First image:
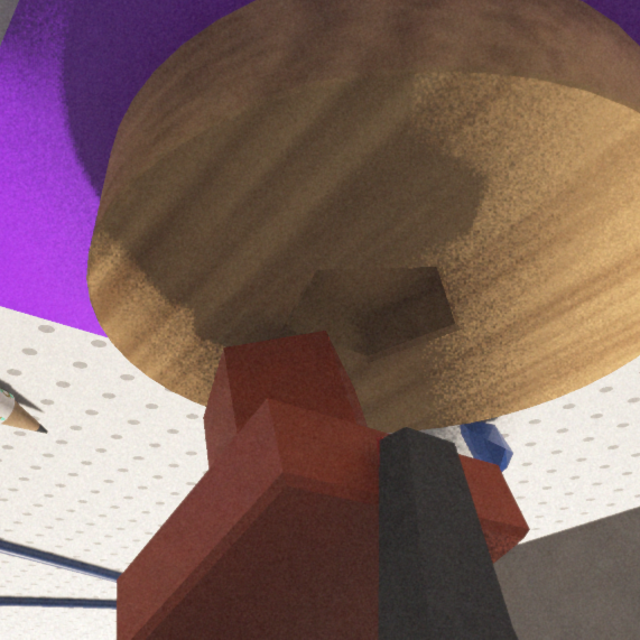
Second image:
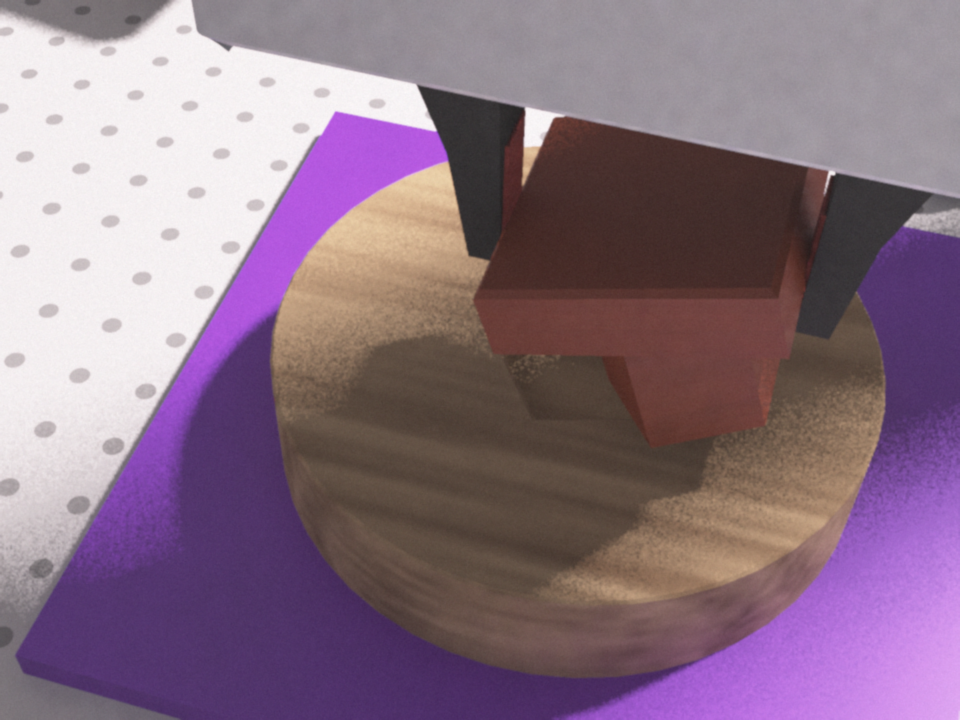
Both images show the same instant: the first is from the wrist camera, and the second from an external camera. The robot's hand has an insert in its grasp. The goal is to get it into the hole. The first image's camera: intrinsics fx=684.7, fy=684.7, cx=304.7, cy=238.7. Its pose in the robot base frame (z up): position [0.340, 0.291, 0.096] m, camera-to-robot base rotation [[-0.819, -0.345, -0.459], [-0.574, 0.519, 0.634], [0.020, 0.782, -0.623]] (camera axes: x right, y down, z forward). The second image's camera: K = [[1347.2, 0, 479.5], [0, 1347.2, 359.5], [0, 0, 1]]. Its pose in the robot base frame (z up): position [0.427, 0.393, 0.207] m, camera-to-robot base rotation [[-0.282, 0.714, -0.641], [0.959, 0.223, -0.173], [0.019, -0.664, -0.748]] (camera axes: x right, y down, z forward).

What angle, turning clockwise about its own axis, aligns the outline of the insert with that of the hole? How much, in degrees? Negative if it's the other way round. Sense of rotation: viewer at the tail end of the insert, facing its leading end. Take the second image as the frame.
-1.0
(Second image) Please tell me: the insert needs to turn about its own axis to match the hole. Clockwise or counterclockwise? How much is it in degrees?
counterclockwise, 1.0°
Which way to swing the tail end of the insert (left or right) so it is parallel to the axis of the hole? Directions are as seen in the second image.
right
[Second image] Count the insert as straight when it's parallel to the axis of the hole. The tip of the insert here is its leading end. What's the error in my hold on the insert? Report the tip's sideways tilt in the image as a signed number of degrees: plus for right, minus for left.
18.1°
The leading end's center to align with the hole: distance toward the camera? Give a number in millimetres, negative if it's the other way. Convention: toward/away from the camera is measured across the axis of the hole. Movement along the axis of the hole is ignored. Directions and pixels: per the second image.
-9
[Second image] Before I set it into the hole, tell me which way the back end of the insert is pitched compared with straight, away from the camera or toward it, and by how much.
Away from the camera by 2.0°
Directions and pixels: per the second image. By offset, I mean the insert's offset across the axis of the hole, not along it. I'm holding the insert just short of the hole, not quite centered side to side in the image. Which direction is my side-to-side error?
Rightward.
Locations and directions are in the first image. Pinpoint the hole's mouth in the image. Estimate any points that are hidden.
x=372, y=315
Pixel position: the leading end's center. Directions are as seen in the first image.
x=277, y=381
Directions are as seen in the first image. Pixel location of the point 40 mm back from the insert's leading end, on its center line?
x=325, y=588
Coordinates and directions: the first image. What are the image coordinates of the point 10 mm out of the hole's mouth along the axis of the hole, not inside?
x=377, y=364
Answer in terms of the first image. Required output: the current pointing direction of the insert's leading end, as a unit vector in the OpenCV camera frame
[-0.20, -0.58, 0.79]
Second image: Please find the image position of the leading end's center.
x=699, y=387
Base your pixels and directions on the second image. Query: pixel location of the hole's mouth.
x=588, y=355
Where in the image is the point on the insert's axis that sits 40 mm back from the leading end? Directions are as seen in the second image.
x=653, y=200
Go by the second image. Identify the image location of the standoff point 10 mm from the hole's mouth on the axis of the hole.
x=592, y=316
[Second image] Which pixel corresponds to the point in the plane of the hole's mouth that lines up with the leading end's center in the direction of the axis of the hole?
x=694, y=412
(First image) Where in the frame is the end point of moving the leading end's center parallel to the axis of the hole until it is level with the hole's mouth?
x=278, y=351
